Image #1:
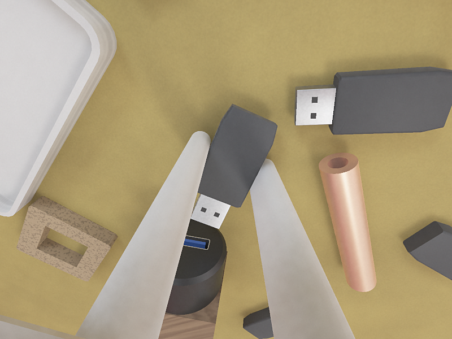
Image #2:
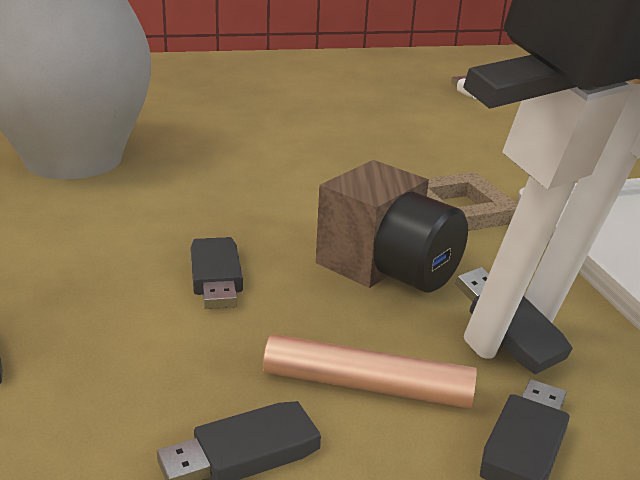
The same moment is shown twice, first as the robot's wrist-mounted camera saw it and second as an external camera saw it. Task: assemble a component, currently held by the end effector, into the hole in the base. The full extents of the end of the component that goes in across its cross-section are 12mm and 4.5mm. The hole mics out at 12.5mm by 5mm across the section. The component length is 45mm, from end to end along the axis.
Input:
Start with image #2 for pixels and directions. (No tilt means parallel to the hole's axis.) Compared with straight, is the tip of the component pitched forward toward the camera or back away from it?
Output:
The tip is pitched back away from the camera.
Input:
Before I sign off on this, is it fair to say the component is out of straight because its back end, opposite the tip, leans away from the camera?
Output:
No
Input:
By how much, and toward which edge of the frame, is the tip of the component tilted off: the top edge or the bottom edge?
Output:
20° toward the top edge
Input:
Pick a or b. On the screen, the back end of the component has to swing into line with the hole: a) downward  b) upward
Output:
b
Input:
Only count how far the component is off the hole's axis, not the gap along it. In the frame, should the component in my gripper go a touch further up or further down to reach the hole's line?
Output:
up
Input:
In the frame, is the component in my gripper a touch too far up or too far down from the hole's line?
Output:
down
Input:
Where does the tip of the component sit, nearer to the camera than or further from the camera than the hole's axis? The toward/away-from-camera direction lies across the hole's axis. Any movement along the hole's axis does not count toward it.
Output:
Nearer
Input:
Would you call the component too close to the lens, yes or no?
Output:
Yes
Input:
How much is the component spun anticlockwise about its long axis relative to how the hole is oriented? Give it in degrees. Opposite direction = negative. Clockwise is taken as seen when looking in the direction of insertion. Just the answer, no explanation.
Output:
4
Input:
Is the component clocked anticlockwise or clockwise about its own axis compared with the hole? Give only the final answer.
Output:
Anticlockwise
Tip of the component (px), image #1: (205, 221)
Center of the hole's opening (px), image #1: (194, 242)
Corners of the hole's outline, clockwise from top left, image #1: (181, 234), (209, 240), (207, 249), (177, 244)
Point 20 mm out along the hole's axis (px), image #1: (196, 206)
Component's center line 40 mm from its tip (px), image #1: (248, 127)
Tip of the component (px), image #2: (468, 275)
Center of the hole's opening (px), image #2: (441, 259)
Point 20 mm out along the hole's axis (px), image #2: (487, 278)
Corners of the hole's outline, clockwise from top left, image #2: (433, 259), (450, 248), (449, 259), (432, 271)
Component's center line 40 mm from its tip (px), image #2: (543, 351)
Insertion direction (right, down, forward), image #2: [-0.76, -0.34, 0.55]
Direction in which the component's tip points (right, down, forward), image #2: [-0.53, -0.62, 0.58]
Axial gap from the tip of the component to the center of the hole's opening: 14.0 mm
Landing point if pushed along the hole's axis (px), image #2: (436, 261)
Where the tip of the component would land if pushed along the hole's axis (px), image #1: (203, 244)
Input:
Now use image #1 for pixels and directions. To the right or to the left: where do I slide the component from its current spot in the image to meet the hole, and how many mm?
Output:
To the left, 3.8 mm
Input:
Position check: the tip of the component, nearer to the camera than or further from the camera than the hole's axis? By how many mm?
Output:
Nearer, 1.3 mm
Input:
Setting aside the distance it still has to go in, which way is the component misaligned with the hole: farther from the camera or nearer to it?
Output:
Nearer
